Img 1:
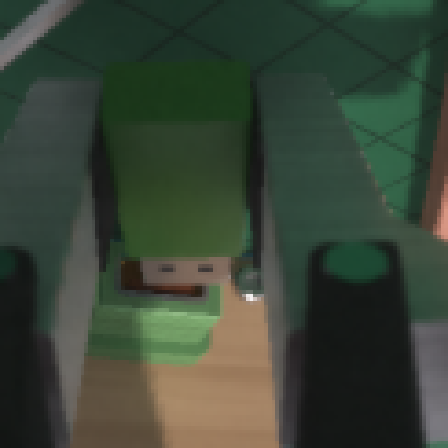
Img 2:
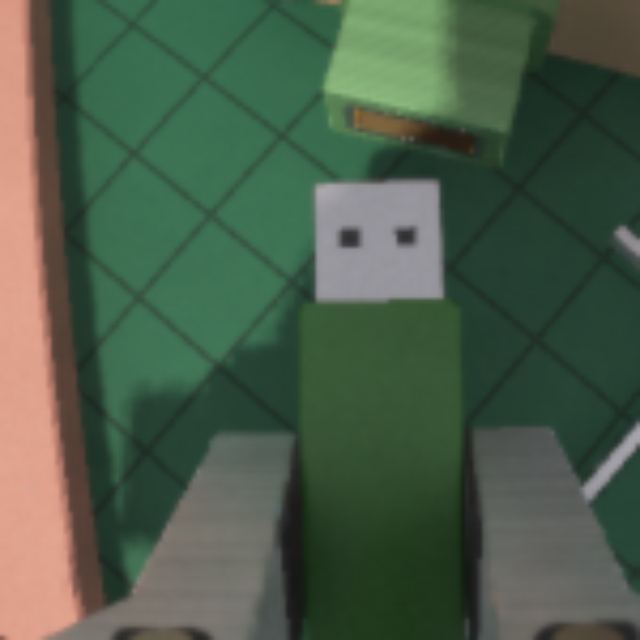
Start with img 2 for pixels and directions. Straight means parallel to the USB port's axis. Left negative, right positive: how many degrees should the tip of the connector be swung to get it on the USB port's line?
16°
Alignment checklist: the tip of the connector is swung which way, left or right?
left
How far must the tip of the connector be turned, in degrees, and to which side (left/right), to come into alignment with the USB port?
16 degrees, right
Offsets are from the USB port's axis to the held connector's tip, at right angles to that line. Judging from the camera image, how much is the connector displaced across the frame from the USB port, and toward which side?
2.1 mm toward the left
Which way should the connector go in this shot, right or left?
It should go right.
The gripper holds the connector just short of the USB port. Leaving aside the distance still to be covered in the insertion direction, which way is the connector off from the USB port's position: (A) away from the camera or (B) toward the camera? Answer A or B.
B
